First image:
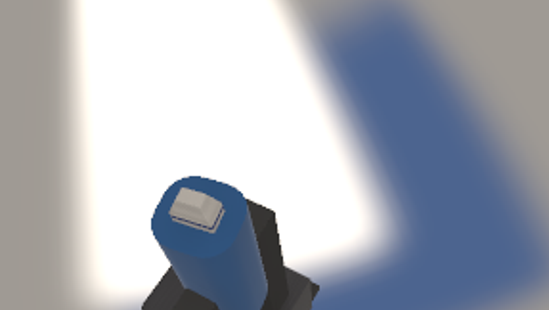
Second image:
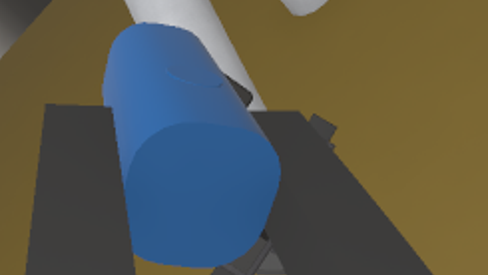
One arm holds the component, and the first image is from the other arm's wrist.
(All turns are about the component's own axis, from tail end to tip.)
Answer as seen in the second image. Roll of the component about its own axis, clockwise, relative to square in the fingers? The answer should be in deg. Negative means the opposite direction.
8
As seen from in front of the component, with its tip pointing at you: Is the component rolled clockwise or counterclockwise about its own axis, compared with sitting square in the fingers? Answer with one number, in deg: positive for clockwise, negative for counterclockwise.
-8
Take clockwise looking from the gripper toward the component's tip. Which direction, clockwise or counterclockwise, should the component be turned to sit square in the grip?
counterclockwise
